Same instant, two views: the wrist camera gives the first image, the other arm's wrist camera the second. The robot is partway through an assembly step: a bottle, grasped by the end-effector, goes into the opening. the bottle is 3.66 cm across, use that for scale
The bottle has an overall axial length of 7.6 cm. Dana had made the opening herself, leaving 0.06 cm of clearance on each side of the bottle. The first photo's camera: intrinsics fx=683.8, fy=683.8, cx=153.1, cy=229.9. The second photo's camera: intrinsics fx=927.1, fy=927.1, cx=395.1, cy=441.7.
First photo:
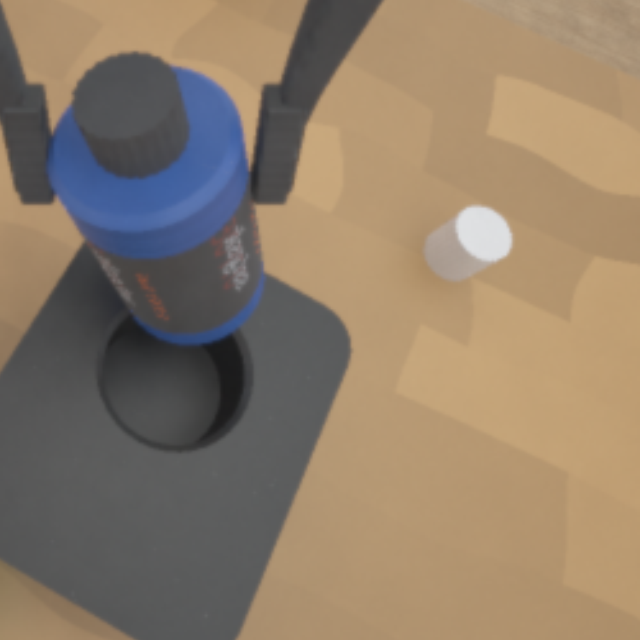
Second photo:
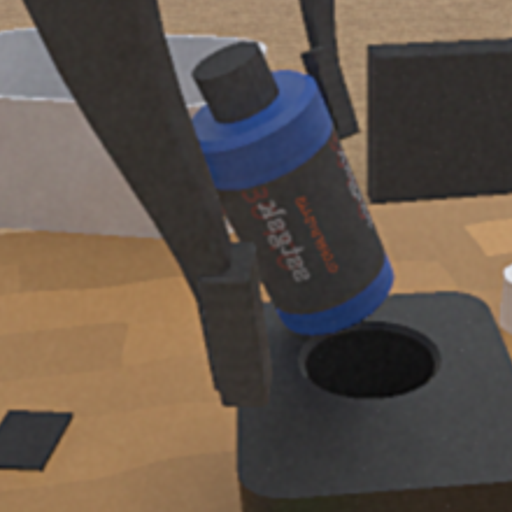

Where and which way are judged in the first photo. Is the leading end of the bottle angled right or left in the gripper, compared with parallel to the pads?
Right

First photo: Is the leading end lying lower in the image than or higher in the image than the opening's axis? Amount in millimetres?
Higher, 21.6 mm

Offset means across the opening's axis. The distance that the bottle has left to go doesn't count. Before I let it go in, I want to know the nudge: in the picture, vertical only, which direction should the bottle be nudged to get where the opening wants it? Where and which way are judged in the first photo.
Down

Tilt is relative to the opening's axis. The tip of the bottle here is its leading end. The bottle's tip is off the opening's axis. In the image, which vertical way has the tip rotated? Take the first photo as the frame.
Down

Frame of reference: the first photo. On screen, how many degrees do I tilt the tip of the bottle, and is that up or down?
5.8°, up

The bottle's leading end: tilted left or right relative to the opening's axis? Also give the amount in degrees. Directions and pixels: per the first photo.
Right, 20.1°
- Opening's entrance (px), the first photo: (175, 368)
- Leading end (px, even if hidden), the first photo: (193, 279)
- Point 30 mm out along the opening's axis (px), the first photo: (200, 342)
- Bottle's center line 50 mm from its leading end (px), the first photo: (155, 177)
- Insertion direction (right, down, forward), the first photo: [-0.15, 0.38, 0.91]
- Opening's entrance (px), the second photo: (370, 357)
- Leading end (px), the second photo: (338, 298)
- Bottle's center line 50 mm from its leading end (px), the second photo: (269, 152)
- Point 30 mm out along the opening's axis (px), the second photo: (369, 263)
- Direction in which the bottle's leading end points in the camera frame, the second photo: [0.33, 0.66, 0.67]
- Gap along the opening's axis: 8.4 mm
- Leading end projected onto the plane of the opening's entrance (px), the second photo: (339, 322)
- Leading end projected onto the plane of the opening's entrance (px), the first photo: (187, 289)
